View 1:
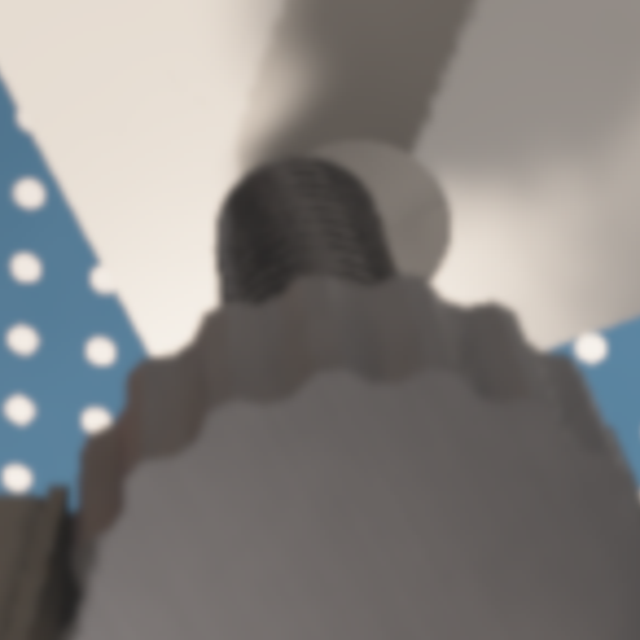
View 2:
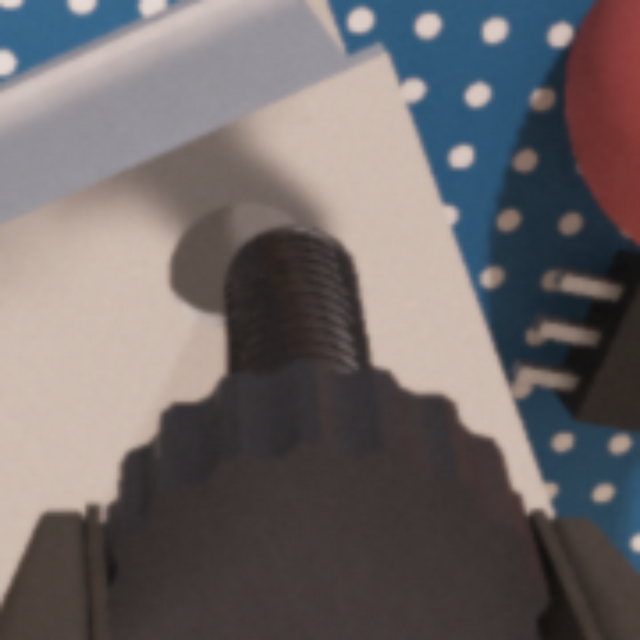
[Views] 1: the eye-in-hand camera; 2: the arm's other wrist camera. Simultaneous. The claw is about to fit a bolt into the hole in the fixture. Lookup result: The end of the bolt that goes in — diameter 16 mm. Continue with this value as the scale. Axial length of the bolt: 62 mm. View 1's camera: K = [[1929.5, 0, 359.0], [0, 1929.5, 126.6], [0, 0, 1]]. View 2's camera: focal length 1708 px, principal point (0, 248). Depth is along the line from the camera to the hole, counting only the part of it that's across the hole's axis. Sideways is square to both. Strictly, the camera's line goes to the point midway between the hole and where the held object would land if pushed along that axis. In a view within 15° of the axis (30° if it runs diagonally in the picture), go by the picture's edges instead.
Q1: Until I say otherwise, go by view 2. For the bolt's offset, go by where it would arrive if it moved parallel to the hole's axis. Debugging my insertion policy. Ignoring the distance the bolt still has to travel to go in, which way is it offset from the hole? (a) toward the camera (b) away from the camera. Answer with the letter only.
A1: b
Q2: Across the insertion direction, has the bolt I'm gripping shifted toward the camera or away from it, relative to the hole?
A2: It has shifted away from the camera.
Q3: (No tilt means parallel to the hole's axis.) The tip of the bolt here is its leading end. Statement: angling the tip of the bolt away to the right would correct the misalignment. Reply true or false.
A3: false
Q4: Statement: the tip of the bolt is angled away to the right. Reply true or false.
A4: true
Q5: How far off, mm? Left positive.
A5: -4.7 mm
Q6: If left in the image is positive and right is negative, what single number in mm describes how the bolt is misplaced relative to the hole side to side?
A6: -4.7 mm
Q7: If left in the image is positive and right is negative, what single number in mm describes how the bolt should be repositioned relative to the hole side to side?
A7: +4.7 mm
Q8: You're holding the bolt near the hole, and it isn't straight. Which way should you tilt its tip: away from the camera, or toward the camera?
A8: toward
